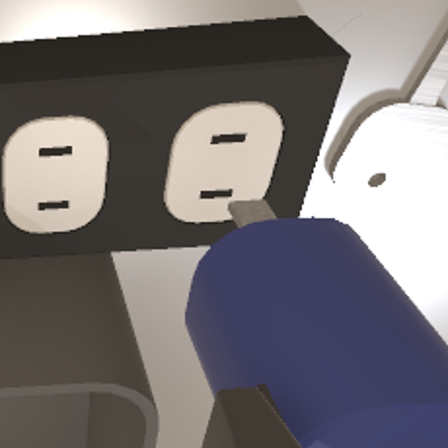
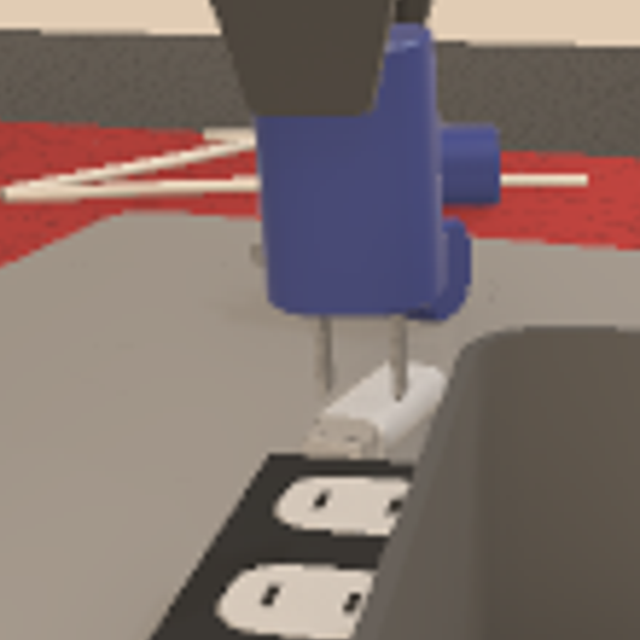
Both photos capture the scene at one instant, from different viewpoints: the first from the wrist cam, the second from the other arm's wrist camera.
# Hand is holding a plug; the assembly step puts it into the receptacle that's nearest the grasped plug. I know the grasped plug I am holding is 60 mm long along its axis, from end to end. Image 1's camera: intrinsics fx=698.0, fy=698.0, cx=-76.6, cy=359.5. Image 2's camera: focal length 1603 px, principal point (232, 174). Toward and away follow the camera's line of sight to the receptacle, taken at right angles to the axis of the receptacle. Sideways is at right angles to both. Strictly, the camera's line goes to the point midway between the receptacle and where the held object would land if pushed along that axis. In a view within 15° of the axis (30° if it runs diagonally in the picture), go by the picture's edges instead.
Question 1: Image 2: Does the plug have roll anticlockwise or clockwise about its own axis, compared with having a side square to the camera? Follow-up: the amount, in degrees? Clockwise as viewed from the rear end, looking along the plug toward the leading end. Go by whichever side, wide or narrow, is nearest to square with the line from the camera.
Unclear from this view: probably between 18° clockwise and 14° anticlockwise. A closer look or another angle would help.
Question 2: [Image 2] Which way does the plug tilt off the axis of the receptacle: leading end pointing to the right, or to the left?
Right
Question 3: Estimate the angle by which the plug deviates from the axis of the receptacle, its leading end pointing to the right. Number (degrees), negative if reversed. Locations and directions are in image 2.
2
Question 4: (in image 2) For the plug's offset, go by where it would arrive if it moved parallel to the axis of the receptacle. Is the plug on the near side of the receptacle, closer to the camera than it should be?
Yes
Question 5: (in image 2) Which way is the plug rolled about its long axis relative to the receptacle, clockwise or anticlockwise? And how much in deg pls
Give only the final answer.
0°
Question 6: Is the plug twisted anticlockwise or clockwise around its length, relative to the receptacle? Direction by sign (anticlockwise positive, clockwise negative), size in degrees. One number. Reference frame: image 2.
0
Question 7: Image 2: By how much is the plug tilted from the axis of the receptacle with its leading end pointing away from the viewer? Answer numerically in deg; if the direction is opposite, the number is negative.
0
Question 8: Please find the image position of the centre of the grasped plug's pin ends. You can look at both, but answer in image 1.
(237, 232)
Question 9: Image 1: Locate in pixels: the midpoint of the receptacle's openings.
(222, 167)
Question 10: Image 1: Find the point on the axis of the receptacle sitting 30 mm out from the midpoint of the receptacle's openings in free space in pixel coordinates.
(270, 250)
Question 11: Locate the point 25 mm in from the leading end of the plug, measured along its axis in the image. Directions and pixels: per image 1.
(284, 315)
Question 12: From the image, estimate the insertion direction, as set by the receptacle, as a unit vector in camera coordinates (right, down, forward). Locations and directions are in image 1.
[0.02, -0.69, 0.72]
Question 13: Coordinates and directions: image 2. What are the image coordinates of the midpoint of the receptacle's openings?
(357, 503)
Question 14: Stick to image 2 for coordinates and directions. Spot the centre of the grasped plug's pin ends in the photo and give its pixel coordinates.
(363, 393)
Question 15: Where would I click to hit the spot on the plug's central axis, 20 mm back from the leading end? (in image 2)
(356, 277)
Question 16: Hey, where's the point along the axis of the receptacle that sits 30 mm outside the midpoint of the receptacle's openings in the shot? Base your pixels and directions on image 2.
(352, 335)
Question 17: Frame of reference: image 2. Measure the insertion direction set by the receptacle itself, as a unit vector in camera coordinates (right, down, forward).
[0.05, 0.97, 0.22]
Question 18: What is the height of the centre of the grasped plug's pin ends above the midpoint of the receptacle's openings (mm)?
20.9 mm
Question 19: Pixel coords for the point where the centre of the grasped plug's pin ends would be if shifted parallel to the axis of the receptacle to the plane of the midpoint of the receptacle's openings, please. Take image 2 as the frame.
(366, 510)
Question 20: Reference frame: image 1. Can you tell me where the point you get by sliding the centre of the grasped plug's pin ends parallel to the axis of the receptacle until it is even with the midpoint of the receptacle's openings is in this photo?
(207, 177)
